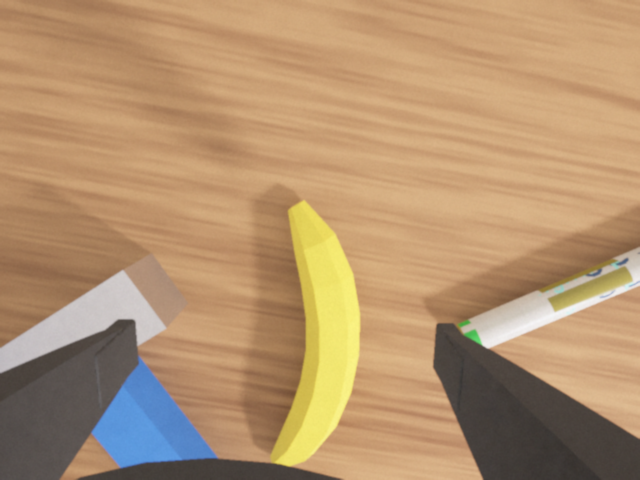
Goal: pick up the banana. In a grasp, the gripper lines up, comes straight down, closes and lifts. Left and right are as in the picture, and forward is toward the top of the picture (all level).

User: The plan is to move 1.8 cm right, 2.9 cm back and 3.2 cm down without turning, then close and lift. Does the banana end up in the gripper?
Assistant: No.

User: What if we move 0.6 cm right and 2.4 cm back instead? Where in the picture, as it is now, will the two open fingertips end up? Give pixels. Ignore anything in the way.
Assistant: [159, 401] and [445, 404]

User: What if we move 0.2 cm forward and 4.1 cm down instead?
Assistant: [174, 298] and [409, 301]
